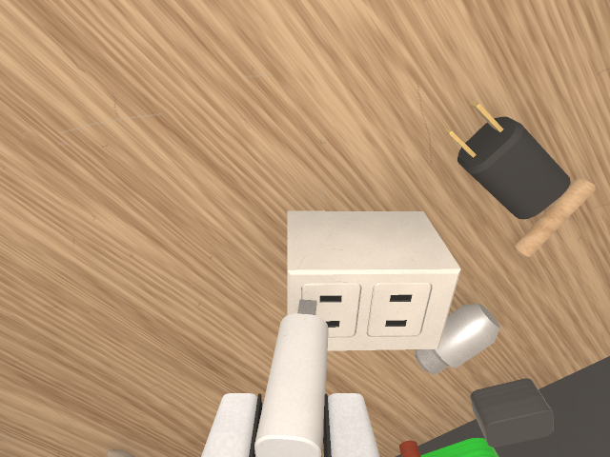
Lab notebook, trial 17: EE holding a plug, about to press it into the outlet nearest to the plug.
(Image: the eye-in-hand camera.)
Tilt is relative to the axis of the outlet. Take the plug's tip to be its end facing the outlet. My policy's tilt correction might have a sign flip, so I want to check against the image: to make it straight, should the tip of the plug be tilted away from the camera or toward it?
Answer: The tip should be tilted toward the camera.

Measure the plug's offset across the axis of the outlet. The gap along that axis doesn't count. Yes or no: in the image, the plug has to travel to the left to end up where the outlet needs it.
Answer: No

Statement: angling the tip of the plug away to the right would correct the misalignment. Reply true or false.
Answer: false

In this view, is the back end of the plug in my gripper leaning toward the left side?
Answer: Yes

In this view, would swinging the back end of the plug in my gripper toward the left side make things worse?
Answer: Yes
